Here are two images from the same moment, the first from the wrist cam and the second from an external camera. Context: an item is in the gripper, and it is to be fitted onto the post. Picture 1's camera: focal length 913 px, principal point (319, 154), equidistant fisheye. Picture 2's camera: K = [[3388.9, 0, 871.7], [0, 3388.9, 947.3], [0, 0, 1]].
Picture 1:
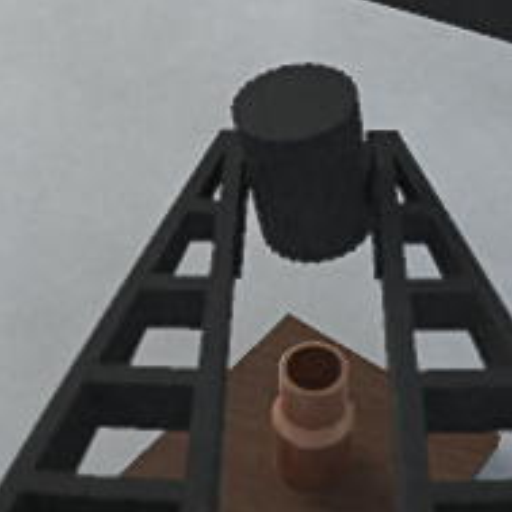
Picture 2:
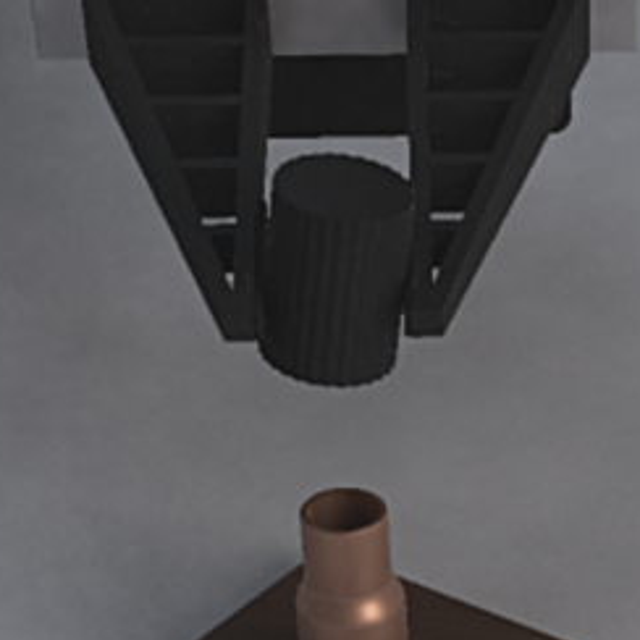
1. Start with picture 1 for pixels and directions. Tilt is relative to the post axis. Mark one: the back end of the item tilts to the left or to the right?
left
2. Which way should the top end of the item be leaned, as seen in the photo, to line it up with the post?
Right
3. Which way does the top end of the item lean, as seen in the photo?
Left
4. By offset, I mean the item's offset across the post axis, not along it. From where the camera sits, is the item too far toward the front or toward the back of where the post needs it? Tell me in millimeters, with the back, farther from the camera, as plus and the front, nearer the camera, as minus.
+8 mm
